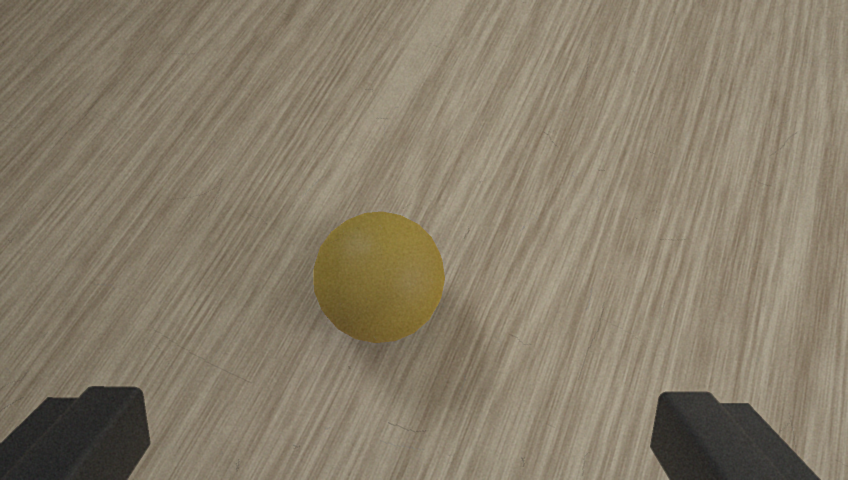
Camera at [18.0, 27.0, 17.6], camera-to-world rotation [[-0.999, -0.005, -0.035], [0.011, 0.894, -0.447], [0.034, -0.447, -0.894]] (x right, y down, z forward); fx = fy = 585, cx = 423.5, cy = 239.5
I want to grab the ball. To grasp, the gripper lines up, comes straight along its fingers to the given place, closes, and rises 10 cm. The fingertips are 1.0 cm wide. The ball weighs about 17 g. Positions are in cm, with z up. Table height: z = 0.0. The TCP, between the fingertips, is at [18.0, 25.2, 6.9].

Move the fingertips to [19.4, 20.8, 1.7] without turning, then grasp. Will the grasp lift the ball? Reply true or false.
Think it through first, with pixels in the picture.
Open fingertips: [197, 291] and [508, 295]
Their height above the table: 1.7 cm
Way in: clear.
The fingers overlap it by 1.7 cm from their tips.
Width at the pads: 3.6 cm
Once gripped, the pads press on it about 10° from head-on.
Weight: about 17 g
Center of mass: [379, 276]
The pads can hold that.
Answer: true

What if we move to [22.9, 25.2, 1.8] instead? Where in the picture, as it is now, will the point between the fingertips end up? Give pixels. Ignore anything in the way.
[207, 454]

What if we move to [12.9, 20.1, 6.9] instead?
[636, 179]
